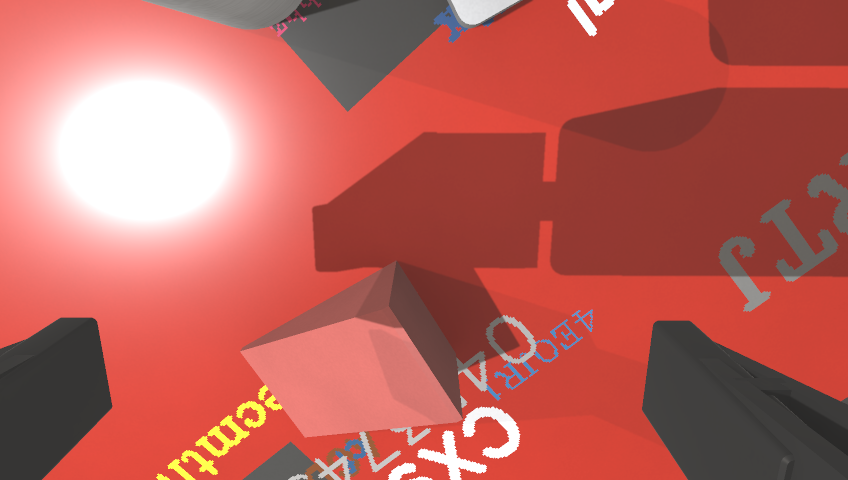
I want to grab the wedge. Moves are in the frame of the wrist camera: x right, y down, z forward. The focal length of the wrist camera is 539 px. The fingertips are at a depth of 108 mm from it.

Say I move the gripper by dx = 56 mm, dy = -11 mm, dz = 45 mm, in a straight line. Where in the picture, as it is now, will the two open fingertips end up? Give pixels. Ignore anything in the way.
(397, 290) and (780, 292)

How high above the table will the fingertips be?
21 mm

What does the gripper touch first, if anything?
The wedge

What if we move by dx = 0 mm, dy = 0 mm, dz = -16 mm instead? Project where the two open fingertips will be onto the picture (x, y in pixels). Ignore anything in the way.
(53, 385) and (685, 388)

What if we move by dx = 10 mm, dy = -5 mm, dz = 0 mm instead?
(154, 339) and (694, 341)

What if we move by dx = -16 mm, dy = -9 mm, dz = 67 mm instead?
(177, 288) and (510, 290)
